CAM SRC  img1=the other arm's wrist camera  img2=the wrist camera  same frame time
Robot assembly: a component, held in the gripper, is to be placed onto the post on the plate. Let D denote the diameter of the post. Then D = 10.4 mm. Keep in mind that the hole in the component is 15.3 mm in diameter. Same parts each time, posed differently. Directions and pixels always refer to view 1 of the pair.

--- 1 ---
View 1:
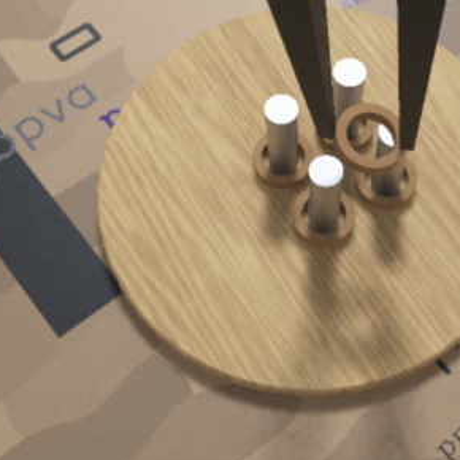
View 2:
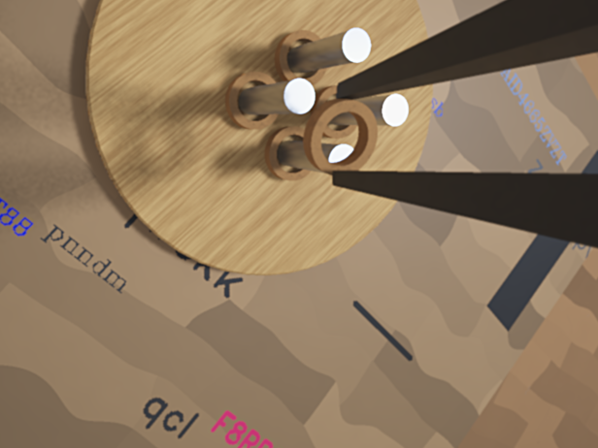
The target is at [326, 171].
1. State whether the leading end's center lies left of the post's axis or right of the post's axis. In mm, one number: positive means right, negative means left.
11.8
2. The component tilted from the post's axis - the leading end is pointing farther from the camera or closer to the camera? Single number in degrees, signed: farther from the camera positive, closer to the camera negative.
0
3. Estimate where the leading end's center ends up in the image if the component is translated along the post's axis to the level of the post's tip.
[365, 162]
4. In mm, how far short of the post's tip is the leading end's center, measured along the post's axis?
13.5 mm

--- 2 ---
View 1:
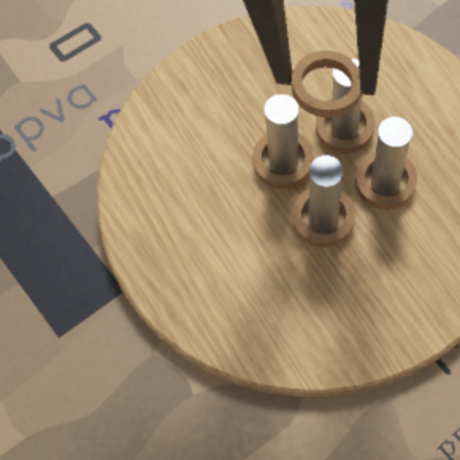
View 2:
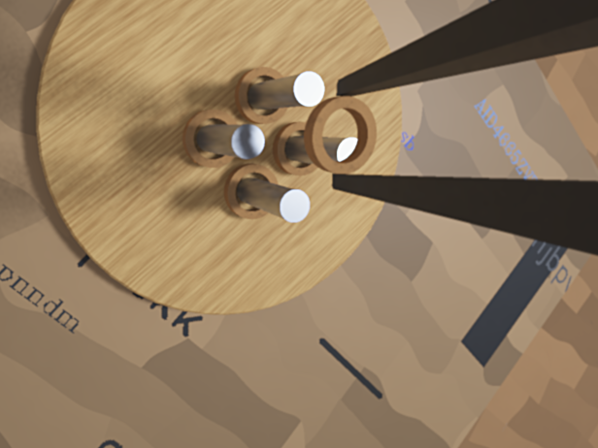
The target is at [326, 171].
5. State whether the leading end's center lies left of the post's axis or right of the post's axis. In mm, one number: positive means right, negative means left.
-1.2
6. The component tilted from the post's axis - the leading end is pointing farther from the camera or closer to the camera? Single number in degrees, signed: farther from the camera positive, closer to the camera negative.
-2
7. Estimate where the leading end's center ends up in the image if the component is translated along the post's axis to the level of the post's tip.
[325, 112]
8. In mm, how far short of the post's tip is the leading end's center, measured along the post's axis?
14.6 mm
